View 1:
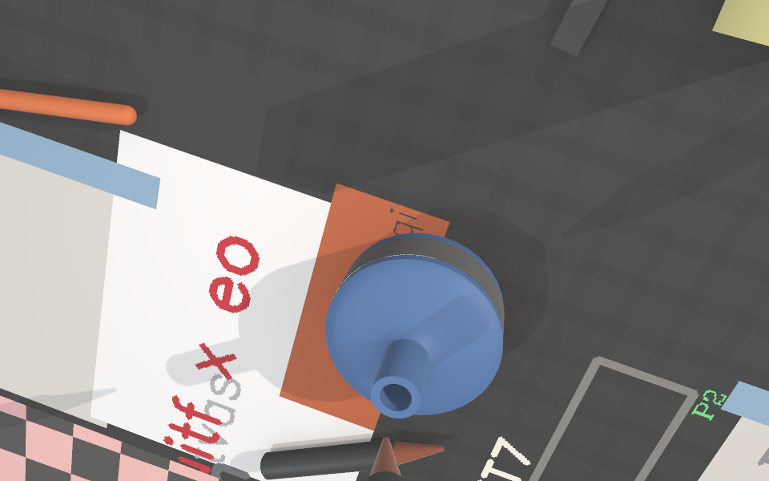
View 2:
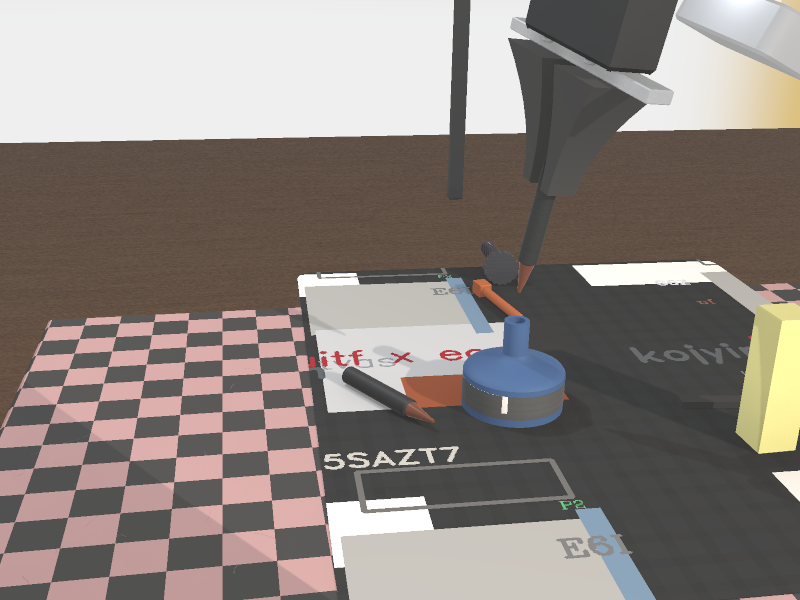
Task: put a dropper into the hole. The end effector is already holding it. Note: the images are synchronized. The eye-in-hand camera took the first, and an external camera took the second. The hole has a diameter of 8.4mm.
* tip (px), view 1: (386, 439)
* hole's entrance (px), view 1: (395, 397)
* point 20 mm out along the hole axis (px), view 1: (380, 451)
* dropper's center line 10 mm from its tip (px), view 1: (385, 467)
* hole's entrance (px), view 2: (517, 320)
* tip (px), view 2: (518, 292)
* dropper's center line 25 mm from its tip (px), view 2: (531, 247)
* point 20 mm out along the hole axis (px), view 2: (519, 283)
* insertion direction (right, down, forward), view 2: [-0.02, 0.93, 0.36]
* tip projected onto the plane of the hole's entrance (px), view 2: (517, 320)
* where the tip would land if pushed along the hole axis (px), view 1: (397, 399)
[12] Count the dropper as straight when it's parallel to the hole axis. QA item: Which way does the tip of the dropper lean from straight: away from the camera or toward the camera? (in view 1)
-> The tip leans 8° away from the camera.
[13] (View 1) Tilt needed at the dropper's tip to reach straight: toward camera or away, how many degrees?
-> Toward, 8°
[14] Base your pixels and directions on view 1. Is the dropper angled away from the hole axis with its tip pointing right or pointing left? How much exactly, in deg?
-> 9 deg left
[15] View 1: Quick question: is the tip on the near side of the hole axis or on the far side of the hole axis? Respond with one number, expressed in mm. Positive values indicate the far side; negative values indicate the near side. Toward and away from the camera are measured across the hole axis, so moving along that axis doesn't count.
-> 0.3
